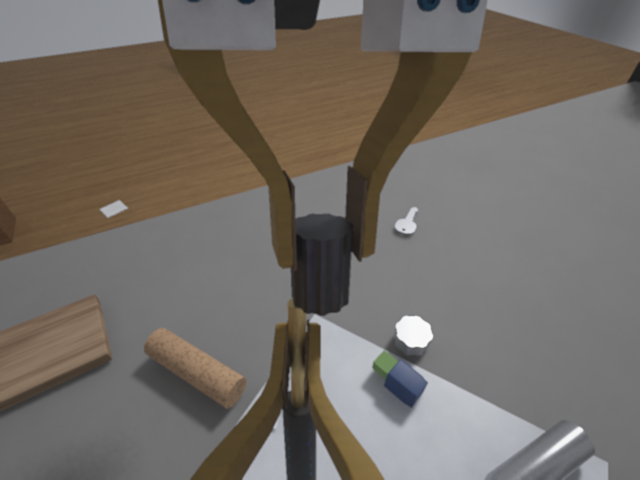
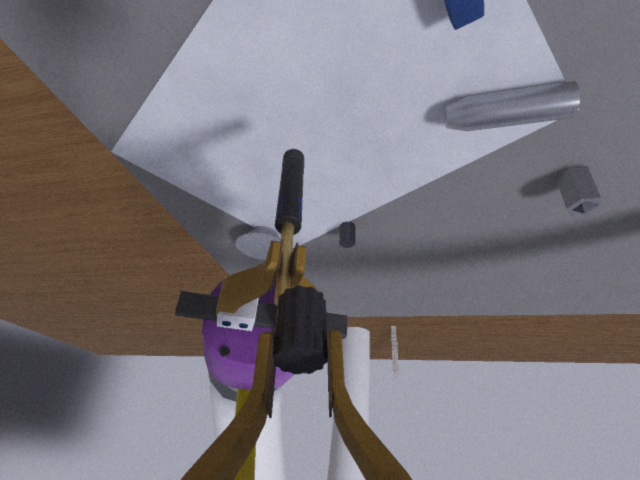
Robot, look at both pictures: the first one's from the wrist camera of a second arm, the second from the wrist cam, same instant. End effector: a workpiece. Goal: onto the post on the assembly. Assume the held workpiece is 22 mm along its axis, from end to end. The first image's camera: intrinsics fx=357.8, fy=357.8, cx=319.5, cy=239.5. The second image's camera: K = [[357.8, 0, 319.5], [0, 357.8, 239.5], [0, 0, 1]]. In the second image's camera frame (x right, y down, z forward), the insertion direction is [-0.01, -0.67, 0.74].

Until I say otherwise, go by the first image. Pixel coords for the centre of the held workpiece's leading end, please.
[320, 297]

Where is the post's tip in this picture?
[296, 302]

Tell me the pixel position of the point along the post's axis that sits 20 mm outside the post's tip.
[294, 239]

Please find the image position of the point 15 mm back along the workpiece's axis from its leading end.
[321, 251]

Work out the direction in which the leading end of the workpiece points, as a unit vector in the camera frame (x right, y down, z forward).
[-0.01, 0.89, 0.46]

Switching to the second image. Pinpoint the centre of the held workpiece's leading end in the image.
[302, 301]

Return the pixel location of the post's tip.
[281, 302]

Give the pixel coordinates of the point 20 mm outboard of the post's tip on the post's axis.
[277, 354]

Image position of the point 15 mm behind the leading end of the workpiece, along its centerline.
[300, 339]

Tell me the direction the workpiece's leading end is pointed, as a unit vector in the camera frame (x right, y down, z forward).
[-0.01, -0.67, 0.74]

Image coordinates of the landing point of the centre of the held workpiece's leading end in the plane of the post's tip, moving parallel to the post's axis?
[302, 300]

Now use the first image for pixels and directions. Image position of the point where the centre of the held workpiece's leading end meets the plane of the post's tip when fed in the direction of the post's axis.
[320, 297]

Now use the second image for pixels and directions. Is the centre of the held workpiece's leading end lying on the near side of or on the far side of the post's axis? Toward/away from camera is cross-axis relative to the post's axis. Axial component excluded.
near side

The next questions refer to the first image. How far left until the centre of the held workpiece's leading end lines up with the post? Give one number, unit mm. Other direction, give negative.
6.8

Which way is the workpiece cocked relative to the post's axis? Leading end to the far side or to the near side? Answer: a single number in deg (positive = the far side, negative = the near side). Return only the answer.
0
